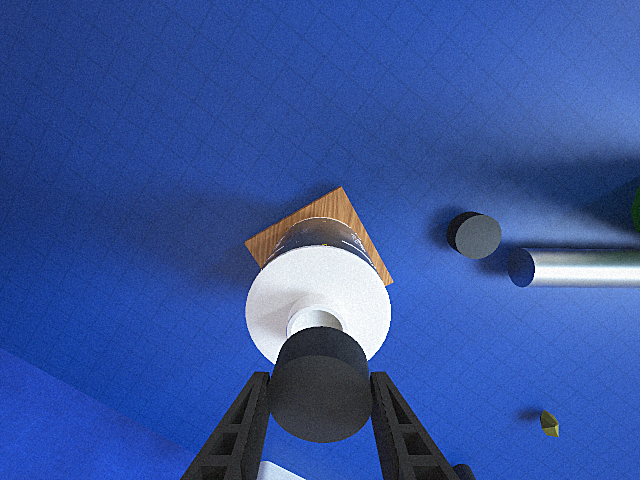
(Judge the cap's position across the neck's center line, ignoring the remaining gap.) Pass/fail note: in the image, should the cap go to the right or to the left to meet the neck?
To the left
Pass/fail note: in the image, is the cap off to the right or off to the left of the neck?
Off to the right
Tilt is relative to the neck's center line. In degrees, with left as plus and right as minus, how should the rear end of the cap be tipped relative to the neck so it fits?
-3.5°
